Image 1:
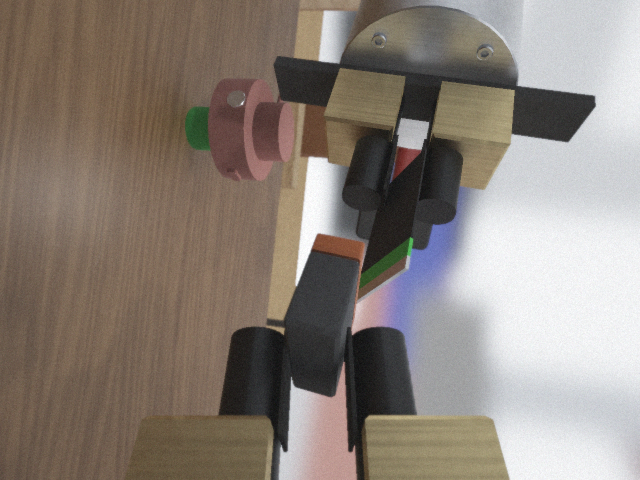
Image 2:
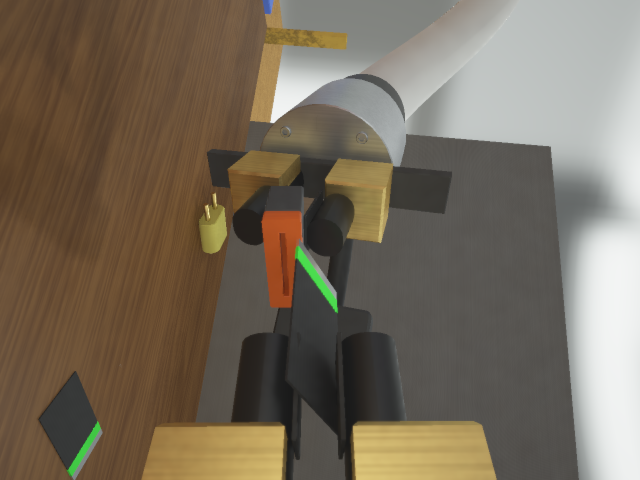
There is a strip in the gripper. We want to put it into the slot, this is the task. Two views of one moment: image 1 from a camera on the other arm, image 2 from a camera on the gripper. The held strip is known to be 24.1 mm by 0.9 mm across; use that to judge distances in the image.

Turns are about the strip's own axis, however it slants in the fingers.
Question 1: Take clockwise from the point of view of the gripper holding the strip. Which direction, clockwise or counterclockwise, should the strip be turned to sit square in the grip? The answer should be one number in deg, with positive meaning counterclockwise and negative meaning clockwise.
-29
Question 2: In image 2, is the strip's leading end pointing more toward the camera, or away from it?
Away
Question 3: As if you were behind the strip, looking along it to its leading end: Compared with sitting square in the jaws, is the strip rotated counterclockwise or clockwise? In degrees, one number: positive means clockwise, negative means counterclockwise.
-29
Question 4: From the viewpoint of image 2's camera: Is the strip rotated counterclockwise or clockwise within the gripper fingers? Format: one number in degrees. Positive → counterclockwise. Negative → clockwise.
29
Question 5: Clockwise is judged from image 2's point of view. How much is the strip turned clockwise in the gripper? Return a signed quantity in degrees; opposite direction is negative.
-29
